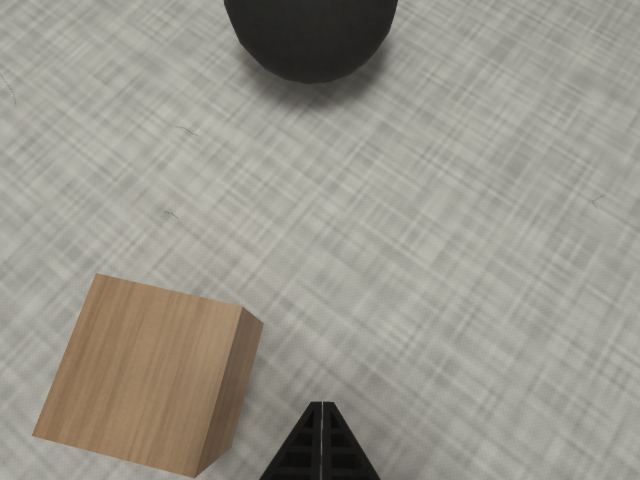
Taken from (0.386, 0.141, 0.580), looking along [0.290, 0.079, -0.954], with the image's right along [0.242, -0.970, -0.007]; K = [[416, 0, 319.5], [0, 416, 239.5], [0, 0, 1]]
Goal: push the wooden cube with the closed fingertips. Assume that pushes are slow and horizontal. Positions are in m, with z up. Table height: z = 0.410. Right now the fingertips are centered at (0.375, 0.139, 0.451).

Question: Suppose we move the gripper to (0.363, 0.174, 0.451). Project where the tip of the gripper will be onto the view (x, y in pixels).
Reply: (191, 424)

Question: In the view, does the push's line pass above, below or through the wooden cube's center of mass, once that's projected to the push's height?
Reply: Below it

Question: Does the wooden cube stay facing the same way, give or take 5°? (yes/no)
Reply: no

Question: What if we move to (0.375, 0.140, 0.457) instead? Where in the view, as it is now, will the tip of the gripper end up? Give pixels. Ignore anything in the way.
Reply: (320, 411)

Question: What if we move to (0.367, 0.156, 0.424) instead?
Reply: (268, 415)

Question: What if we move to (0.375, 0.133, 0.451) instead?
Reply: (344, 416)
